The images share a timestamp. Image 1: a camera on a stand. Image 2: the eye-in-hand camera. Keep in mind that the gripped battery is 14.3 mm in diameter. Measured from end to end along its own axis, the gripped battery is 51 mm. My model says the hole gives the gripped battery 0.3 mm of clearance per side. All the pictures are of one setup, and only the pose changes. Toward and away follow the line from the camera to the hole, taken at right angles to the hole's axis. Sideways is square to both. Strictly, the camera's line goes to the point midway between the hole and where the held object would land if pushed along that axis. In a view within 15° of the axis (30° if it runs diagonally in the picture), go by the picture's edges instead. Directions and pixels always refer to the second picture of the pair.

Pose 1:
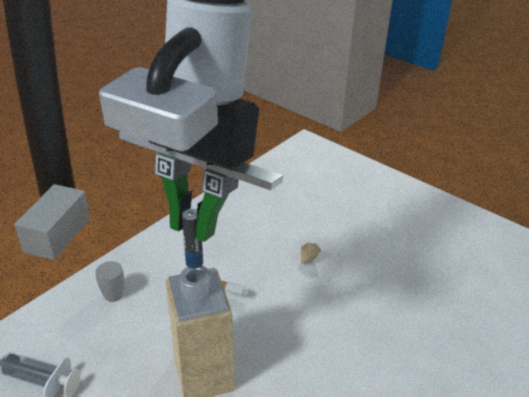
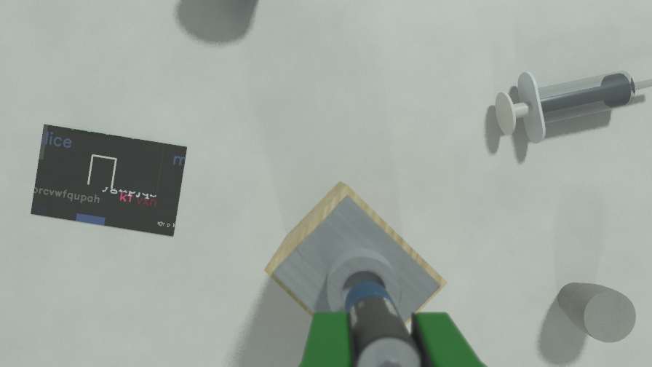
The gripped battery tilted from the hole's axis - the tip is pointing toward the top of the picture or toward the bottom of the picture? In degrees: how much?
0°
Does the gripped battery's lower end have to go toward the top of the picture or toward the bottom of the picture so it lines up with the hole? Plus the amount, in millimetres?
0 mm
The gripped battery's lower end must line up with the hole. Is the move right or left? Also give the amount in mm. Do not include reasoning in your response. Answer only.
0 mm
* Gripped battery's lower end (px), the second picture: x=368, y=304
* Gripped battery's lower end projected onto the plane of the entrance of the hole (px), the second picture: x=364, y=293
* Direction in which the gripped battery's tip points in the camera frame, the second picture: [0.00, -0.02, 1.00]

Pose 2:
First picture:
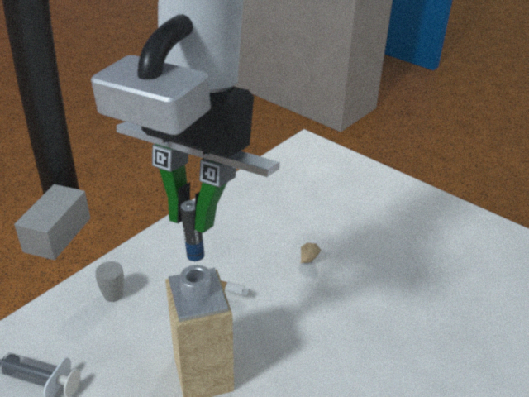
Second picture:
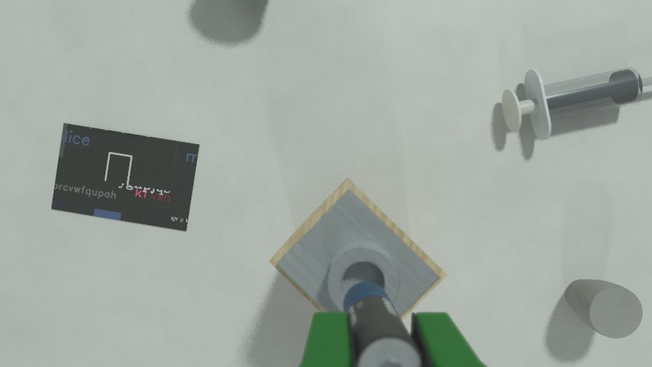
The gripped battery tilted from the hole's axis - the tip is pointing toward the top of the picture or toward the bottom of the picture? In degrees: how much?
0°
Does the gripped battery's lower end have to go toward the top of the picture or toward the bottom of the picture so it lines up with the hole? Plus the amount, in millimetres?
Up, 2 mm
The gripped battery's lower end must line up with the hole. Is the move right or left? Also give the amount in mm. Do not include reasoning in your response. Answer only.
0 mm
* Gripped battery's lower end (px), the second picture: x=366, y=304
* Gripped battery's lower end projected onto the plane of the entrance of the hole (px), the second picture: x=363, y=289
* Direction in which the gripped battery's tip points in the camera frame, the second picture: [-0.01, -0.02, 1.00]

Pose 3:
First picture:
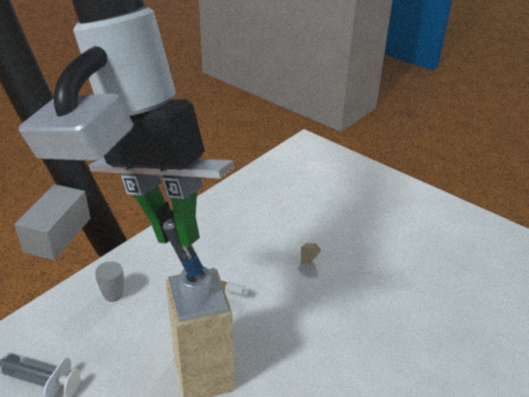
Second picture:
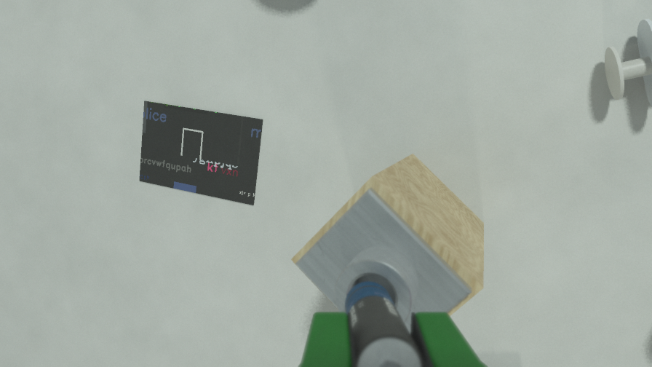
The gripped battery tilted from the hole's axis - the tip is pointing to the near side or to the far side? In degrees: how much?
Far side, 15°
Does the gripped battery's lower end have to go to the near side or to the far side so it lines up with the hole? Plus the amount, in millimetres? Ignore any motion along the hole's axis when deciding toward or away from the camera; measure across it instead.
0 mm
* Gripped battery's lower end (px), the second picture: x=368, y=304
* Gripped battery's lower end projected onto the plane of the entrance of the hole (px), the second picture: x=371, y=298
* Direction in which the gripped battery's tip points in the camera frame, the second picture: [0.00, -0.02, 1.00]
